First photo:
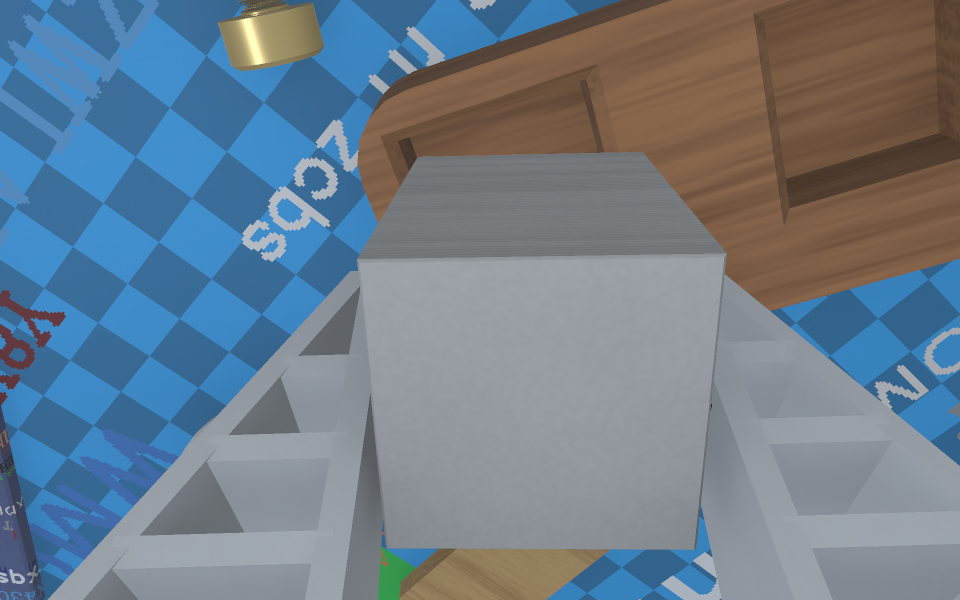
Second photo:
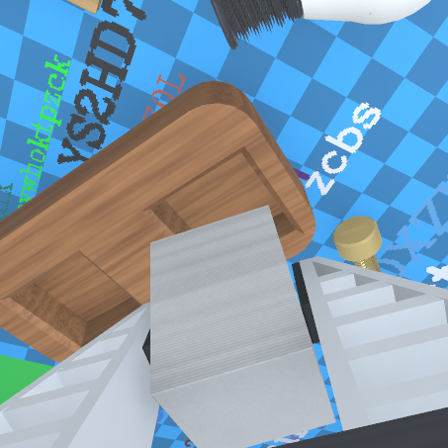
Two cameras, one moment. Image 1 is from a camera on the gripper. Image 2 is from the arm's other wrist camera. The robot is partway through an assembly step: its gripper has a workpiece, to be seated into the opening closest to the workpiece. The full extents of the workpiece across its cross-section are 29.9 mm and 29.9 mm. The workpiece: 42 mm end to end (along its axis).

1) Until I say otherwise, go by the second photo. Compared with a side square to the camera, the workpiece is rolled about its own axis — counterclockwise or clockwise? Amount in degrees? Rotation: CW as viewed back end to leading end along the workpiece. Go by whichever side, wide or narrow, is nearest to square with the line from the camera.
counterclockwise, 10°
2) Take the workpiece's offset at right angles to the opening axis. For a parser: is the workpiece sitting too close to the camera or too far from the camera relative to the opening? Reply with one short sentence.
It is too close to the camera.
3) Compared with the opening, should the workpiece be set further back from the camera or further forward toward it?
Further back
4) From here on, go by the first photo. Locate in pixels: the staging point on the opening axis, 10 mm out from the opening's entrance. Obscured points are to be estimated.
[522, 225]
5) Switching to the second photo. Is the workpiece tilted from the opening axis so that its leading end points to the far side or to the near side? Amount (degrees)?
near side, 4°
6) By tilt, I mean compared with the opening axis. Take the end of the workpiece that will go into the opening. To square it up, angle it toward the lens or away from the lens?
Away from the lens
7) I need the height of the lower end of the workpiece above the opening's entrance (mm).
20.6 mm
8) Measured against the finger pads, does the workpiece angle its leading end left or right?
left
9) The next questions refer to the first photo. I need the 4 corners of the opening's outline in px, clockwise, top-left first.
[396, 144], [587, 81], [632, 259], [459, 310]
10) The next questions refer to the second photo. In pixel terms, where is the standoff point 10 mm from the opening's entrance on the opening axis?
[227, 243]
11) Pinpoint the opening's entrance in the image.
[225, 223]
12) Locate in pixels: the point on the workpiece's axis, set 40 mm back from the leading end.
[251, 400]
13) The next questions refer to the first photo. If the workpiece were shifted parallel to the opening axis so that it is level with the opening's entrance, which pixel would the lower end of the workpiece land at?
[521, 210]
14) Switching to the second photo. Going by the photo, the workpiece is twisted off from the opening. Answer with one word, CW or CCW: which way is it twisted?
CW
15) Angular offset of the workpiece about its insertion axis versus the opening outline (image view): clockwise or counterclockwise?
clockwise
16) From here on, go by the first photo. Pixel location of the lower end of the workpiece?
[529, 259]
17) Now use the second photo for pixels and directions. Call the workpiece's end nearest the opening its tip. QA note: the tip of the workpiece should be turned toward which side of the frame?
Right
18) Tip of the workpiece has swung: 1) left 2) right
1
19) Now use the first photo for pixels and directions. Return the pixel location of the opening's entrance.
[519, 204]
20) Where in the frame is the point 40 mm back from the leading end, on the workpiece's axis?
[538, 404]
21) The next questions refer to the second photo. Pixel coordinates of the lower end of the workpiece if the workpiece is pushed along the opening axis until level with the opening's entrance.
[223, 221]
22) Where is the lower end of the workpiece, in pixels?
[227, 265]
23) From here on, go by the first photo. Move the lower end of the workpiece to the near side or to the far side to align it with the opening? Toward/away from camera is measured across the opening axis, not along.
near side
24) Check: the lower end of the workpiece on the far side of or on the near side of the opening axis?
far side
